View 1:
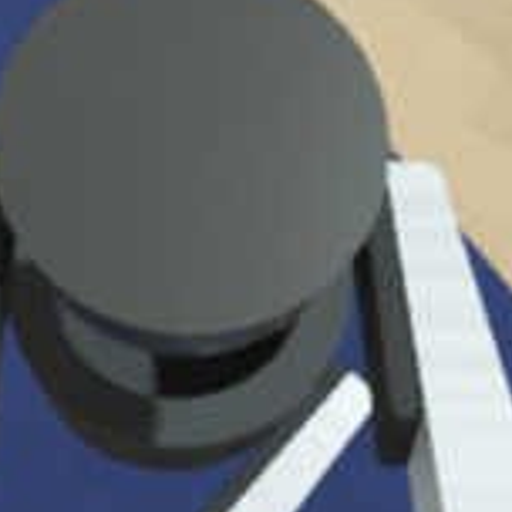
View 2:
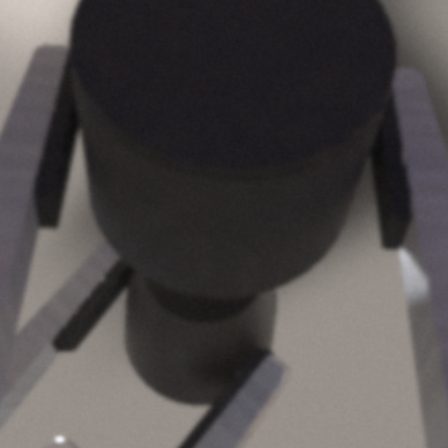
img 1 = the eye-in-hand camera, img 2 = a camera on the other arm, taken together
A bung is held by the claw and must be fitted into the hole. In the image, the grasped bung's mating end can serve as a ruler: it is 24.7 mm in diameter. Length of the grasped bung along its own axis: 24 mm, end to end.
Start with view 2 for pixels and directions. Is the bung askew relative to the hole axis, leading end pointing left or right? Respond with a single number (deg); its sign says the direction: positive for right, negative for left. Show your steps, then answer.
Leading end at (205, 264)
20 mm back along its center line: (200, 319)
If it were straight, that would be at (200, 319)
The difference has a component of 0.2 px left
At about 5.88 px/mm, that's 0.2 / 5.88 = 0.0 mm
Its back end leans asin(0.0 / 20) = 0° that way
=> 0
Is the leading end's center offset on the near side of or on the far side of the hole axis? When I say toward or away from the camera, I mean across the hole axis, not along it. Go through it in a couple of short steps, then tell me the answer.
View 2: leading end at (205, 264), hole at (220, 175)
View 1: leading end at (180, 232), hole at (178, 269)
Let g be the gap along the axis, d the offset away from view 2's camera, and s the offset to the right in view 2
s ≈ -1.0 mm
In view 2 it looks 13.4 mm out along the axis: 0.55 g - 0.83 d - 0.01 s = 13.4
In view 1 it looks 3.0 mm out along the axis: 0.23 g + 0.8 d + 0.55 s = 3.0
Solving: g = 21.6 mm, d = -1.8 mm
=> near side
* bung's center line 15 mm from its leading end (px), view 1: (186, 178)
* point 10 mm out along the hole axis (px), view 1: (181, 243)
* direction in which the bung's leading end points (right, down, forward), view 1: [-0.04, 0.31, 0.95]
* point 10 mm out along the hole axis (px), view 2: (216, 215)
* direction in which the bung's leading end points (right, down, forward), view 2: [0.06, -0.63, -0.77]
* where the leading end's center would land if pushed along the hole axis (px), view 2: (211, 186)
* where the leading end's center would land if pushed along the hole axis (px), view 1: (175, 288)
